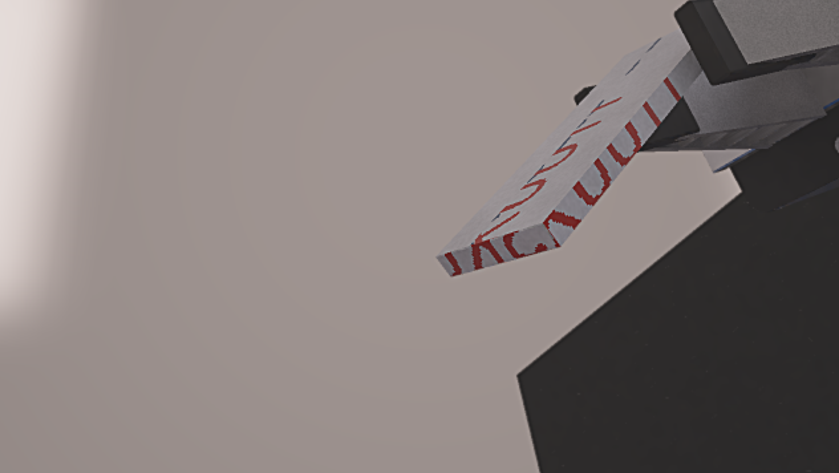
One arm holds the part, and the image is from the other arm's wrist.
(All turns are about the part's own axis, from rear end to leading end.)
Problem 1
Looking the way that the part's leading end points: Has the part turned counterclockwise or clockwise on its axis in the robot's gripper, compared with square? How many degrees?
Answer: Counterclockwise, 11 deg
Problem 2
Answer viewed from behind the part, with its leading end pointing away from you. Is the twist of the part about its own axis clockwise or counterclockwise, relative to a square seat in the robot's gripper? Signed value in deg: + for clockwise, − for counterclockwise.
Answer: -11
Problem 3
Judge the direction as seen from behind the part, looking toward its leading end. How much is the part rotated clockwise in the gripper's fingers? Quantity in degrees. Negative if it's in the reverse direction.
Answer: -11
